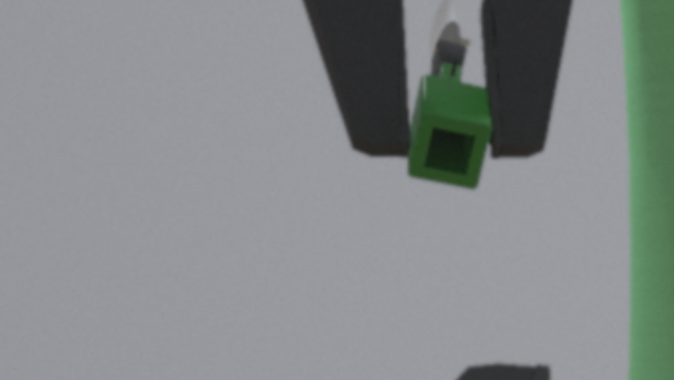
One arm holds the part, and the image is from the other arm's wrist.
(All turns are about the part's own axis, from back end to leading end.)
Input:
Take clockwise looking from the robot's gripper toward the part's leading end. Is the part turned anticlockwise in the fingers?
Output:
Yes
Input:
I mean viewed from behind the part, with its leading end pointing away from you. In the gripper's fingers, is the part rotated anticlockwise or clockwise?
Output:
Anticlockwise
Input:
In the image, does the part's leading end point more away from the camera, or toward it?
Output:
Toward
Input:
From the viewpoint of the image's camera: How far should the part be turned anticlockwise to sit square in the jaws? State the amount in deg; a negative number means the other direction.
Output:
+10
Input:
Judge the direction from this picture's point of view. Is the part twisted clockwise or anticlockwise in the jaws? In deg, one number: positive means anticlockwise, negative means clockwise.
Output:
-10
